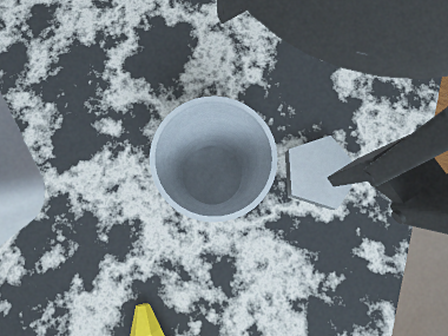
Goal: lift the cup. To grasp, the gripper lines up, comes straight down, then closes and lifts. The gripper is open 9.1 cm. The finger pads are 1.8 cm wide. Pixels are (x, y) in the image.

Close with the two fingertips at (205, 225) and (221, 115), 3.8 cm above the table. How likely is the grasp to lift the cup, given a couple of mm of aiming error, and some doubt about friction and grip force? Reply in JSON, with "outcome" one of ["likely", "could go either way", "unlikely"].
{"outcome": "likely"}
